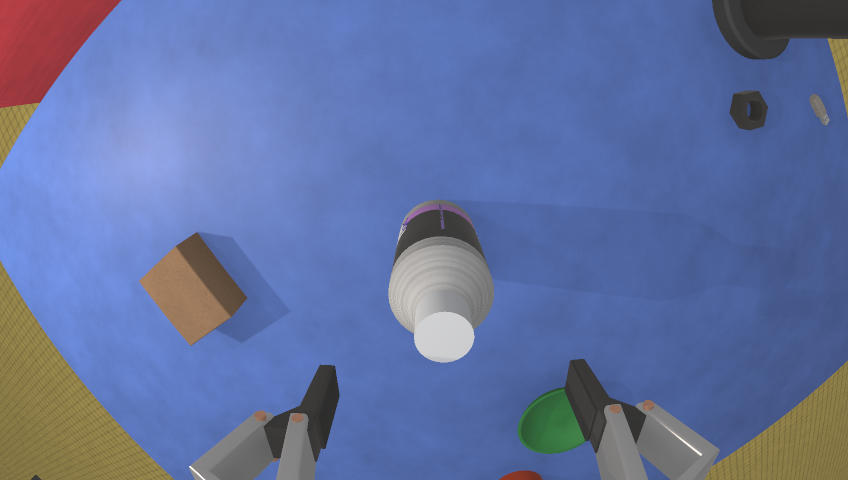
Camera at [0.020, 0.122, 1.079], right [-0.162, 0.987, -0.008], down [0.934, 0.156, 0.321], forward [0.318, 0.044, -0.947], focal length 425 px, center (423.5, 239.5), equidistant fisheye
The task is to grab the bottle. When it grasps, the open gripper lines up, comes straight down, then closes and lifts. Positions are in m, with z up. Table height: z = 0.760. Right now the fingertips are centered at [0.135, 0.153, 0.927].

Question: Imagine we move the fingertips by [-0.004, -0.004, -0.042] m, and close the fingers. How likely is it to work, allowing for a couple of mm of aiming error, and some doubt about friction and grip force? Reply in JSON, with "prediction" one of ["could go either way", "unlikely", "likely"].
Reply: {"prediction": "likely"}

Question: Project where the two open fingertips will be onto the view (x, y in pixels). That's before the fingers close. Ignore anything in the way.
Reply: [344, 325] and [540, 321]
